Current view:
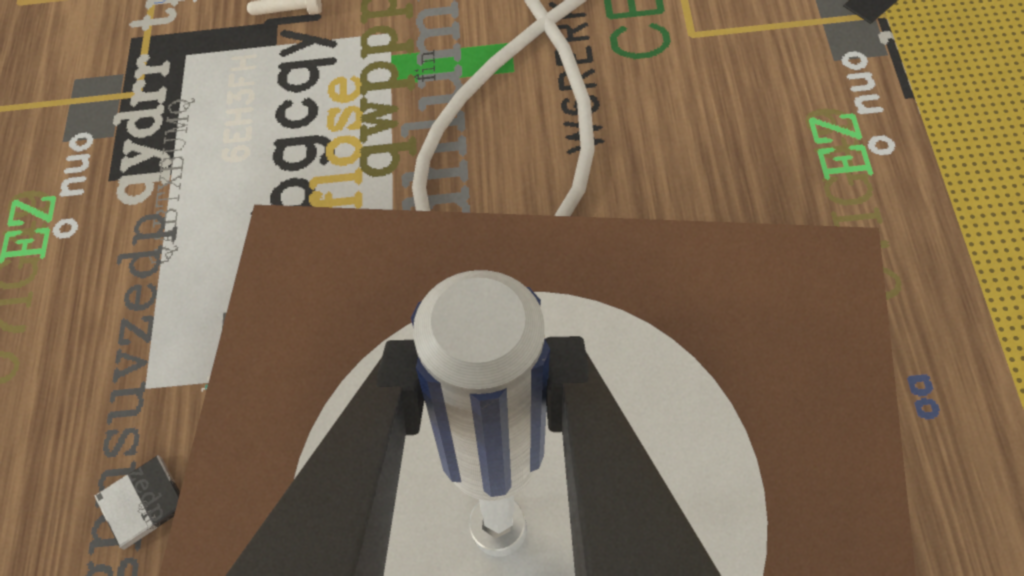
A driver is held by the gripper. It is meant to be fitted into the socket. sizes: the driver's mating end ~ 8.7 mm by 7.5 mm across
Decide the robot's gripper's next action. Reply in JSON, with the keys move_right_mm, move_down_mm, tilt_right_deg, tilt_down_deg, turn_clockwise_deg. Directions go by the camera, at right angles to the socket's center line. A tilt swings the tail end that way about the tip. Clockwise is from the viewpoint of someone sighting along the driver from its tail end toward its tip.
{"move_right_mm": -1.3, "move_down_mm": -1.2, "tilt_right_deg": -4, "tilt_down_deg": 1, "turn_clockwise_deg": 6}
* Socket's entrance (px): (496, 521)
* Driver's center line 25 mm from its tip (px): (495, 491)
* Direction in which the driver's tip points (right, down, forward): [0.01, 0.48, 0.88]
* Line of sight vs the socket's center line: 14°
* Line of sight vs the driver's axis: 14°

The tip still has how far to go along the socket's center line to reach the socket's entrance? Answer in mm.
Unclear when looking along the axis: probably 0 to 16 mm. A side view would help.
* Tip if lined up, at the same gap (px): (493, 513)
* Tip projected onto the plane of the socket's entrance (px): (501, 526)
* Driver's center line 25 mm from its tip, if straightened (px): (489, 493)
